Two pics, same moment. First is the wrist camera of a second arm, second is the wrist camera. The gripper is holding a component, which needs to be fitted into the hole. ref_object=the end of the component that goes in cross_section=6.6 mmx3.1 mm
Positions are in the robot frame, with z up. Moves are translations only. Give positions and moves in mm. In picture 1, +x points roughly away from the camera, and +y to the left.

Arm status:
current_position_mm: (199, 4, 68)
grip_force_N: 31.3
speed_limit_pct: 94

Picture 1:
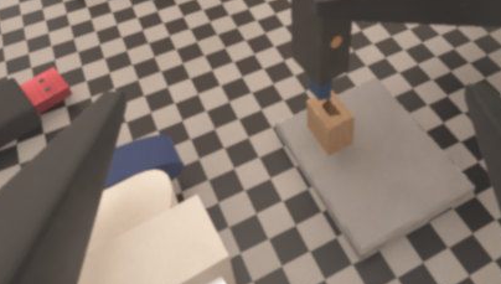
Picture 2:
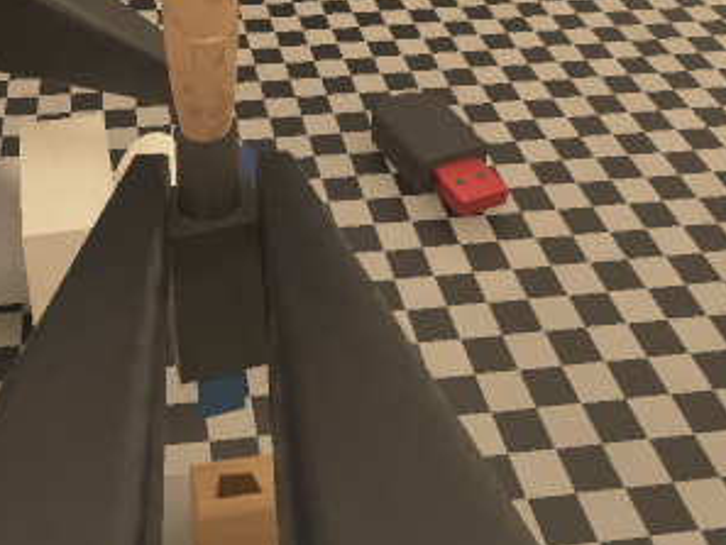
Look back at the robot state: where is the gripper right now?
(199, 4, 68)
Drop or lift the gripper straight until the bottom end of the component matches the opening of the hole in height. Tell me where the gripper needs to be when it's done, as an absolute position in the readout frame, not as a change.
(199, 4, 57)
